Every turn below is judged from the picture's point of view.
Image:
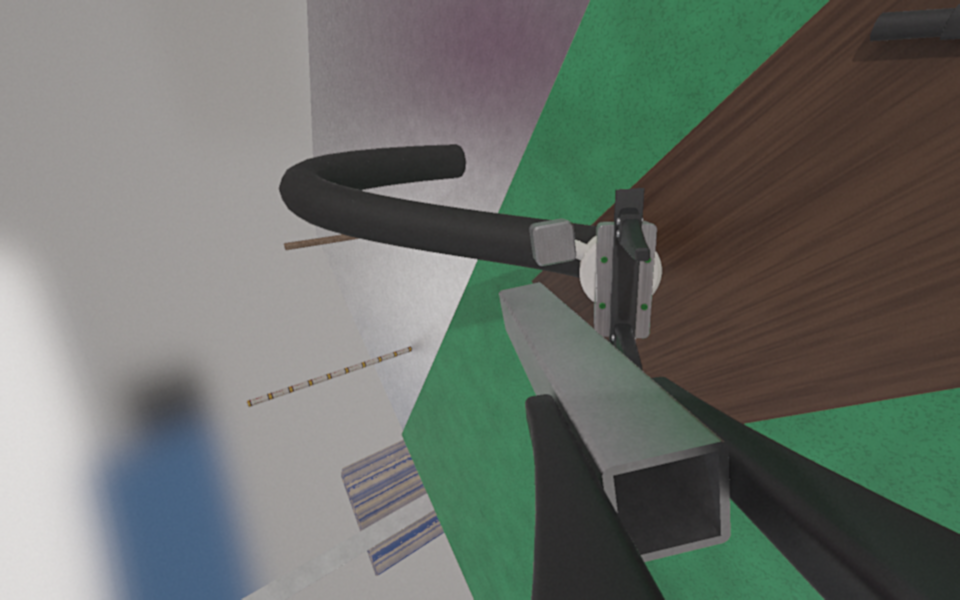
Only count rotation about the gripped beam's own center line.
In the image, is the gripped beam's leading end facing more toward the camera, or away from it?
Away
